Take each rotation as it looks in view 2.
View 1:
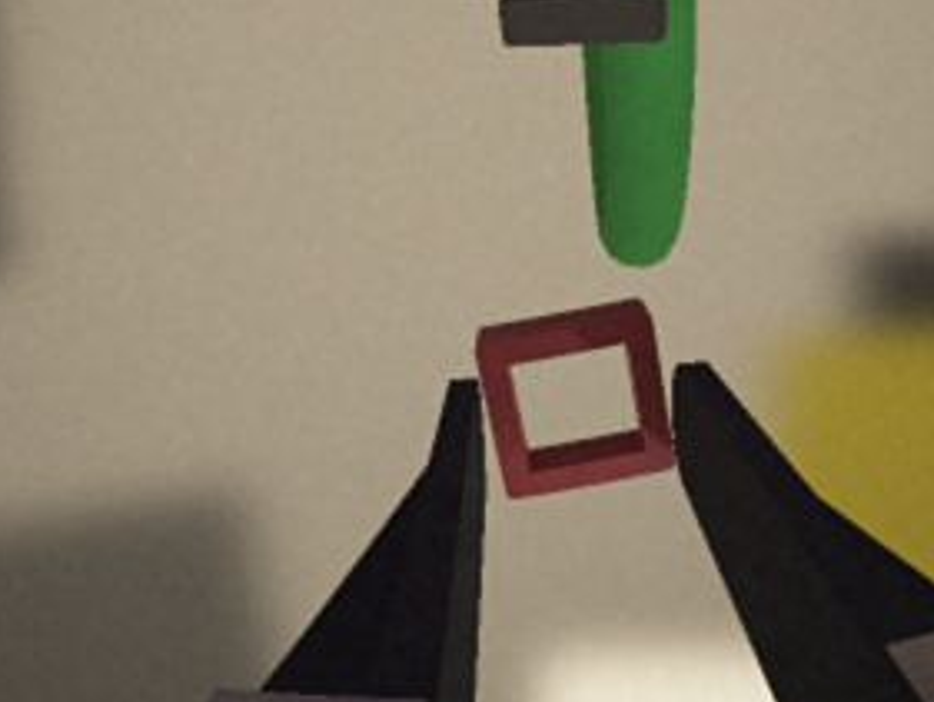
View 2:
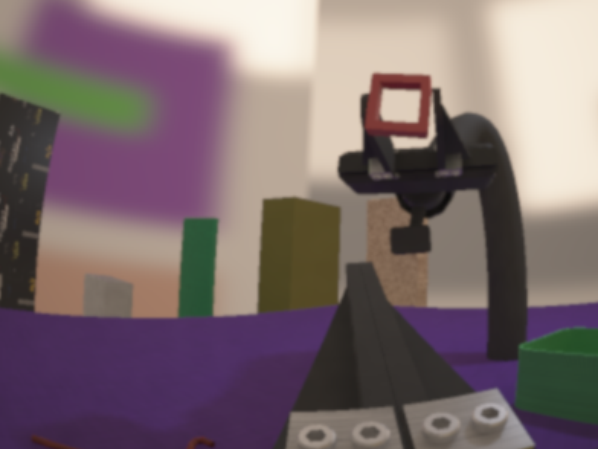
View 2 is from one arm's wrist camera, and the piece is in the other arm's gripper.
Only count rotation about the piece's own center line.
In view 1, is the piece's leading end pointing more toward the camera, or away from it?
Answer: Away

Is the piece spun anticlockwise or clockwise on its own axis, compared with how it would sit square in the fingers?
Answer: Clockwise
